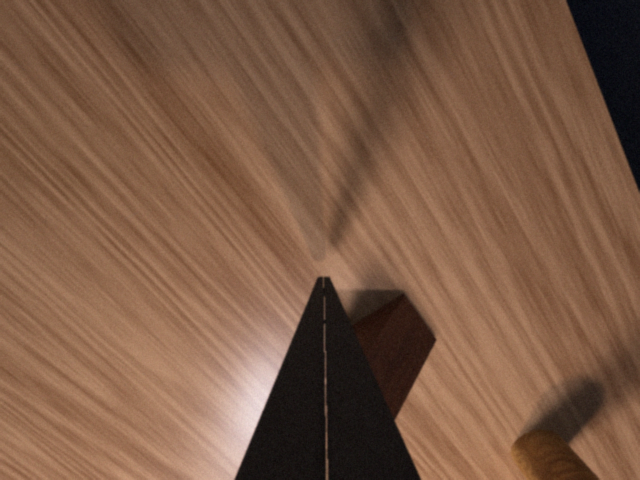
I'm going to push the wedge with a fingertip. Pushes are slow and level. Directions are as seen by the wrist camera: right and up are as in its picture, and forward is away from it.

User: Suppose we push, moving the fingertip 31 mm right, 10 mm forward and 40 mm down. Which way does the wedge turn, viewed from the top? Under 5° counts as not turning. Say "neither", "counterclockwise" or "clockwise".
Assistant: neither
